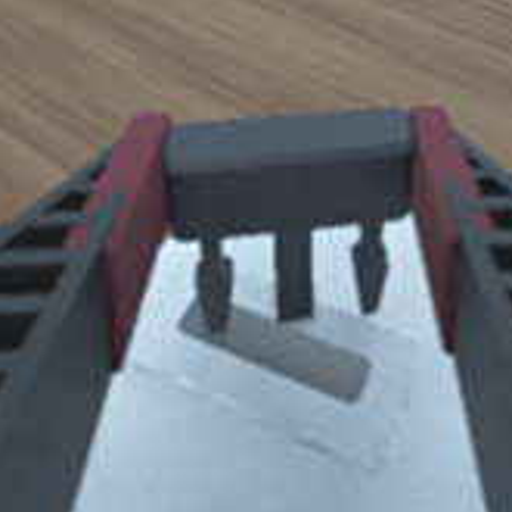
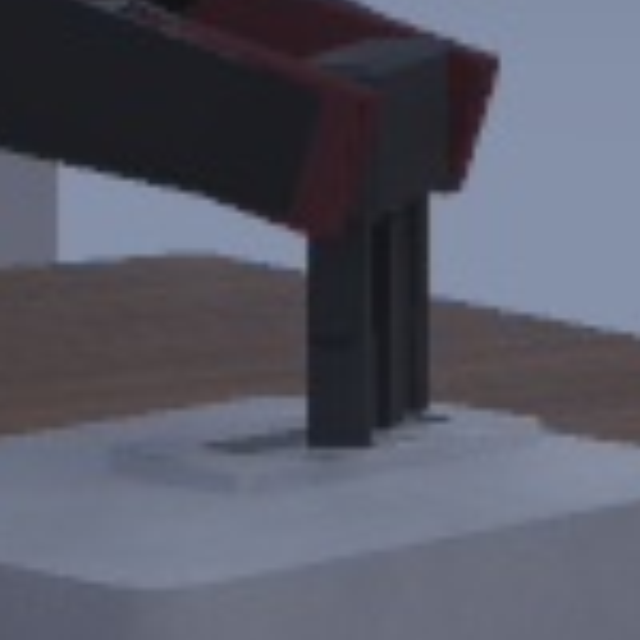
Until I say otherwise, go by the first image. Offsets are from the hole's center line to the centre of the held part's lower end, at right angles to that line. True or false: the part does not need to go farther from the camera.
True

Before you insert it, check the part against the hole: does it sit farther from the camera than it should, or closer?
Farther

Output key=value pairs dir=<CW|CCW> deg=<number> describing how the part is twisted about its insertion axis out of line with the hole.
dir=CCW deg=30

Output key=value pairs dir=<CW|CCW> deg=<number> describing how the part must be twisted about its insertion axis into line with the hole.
dir=CW deg=30

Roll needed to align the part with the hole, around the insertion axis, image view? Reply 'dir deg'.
cw 30

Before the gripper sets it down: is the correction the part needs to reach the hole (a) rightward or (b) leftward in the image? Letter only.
b

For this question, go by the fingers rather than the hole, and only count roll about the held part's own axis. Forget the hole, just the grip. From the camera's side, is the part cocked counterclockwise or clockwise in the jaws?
counterclockwise
